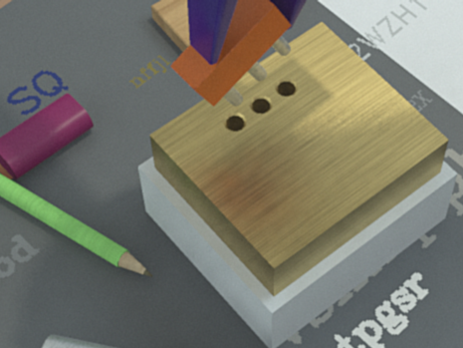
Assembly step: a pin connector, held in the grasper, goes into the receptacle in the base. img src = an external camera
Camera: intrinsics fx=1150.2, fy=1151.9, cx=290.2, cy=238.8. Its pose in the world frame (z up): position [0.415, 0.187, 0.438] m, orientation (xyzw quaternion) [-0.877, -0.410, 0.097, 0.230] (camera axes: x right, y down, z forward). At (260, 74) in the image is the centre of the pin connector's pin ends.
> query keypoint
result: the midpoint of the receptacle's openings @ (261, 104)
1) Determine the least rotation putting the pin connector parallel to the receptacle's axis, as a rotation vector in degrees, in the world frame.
[-25, 2, 0]
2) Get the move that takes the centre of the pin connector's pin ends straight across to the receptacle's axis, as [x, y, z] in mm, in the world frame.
[0.2, 0.0, 0.0]
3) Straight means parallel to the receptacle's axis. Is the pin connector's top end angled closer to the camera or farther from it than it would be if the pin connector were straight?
It's angled closer to the camera.
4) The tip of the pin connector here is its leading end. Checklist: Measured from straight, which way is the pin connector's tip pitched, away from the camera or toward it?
The tip is pitched 15° away from the camera.
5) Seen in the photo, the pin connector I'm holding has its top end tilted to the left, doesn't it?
Yes
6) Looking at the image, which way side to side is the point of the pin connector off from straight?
Right
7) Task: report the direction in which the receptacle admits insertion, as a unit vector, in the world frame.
[0.00, 0.00, -1.00]
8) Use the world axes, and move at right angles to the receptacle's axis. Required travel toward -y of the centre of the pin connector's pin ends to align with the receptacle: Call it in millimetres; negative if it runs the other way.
0.0
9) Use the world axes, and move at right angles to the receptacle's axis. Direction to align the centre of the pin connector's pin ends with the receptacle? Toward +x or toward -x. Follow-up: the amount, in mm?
0.2 mm +x
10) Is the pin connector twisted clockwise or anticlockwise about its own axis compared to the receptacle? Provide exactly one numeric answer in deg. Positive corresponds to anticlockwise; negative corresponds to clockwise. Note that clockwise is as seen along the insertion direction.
0
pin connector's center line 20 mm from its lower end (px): (239, 53)
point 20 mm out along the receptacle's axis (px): (260, 70)
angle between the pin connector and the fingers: 38°
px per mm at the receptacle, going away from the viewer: 2.3
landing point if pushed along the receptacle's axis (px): (260, 104)
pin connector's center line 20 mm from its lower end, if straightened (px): (260, 38)
